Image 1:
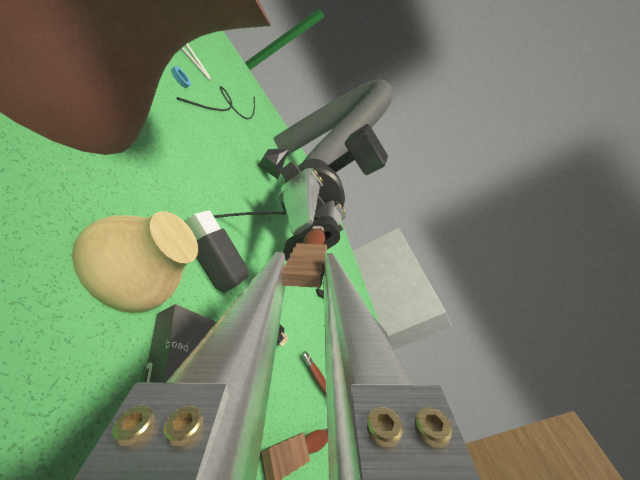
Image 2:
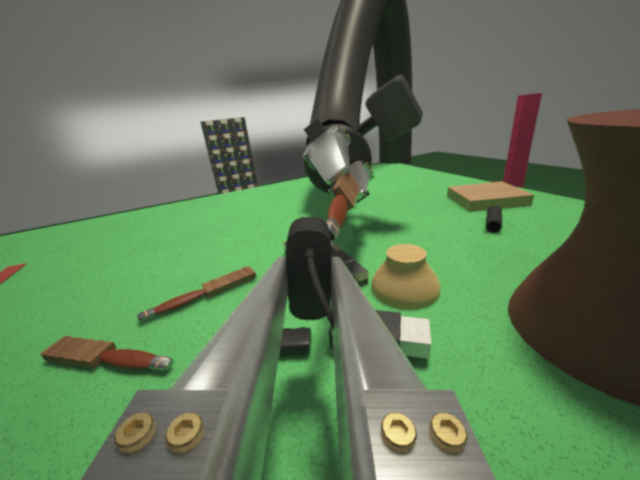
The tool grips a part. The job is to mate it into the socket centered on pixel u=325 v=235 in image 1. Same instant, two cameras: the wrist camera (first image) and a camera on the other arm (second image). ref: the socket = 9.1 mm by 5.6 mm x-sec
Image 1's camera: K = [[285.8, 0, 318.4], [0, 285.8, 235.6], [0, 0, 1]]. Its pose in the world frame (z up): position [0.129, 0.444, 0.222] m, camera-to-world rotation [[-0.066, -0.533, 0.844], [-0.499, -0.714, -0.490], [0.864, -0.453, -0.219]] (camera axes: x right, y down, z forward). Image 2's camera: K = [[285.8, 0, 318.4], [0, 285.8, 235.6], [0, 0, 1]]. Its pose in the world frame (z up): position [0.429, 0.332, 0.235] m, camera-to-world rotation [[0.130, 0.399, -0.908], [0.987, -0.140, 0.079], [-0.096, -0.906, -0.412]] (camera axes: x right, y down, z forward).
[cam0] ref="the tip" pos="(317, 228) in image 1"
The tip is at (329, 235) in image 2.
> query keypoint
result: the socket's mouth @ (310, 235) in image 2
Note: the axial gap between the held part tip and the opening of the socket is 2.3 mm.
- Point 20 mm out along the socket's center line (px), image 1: (326, 248)
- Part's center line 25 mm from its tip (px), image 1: (315, 237)
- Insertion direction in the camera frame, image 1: [-0.01, -0.43, 0.90]
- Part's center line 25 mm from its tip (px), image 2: (337, 214)
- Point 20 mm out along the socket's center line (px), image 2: (311, 220)
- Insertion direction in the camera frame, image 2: [0.00, 0.42, -0.91]
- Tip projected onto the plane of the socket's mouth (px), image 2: (329, 237)
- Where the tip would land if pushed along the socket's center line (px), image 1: (317, 227)

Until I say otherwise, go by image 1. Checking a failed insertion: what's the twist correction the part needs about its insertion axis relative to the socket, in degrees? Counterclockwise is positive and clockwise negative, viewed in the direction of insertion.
37°

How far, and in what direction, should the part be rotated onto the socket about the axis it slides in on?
37 degrees counterclockwise

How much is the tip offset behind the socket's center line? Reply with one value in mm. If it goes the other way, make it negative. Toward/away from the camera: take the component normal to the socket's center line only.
-7

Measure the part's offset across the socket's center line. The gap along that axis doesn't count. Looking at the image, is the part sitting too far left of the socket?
Yes

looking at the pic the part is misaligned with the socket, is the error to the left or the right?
to the left

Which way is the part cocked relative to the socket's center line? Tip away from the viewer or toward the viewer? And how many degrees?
11° away

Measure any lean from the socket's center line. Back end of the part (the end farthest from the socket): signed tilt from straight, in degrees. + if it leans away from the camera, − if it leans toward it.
-11°

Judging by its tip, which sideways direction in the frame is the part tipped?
Right

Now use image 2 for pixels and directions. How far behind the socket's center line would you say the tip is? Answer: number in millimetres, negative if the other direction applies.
1

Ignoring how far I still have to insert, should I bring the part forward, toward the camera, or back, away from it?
I should bring it forward.

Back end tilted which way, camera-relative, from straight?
Toward the camera.

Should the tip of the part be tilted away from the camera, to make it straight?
No
